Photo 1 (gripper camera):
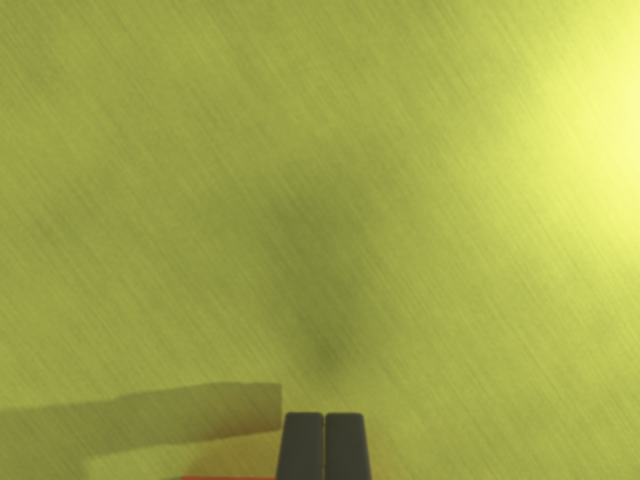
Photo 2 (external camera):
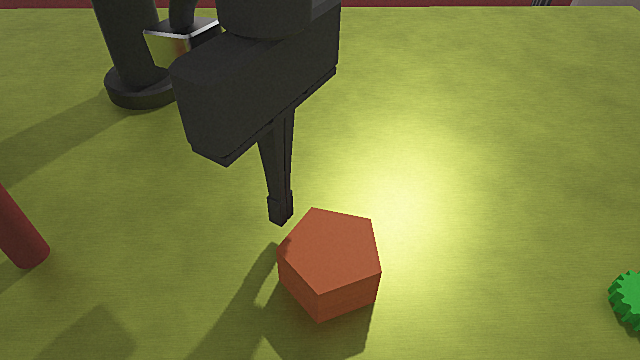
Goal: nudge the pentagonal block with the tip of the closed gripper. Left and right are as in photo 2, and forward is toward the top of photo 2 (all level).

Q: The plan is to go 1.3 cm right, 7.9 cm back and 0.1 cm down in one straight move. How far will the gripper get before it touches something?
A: About 2.5 cm
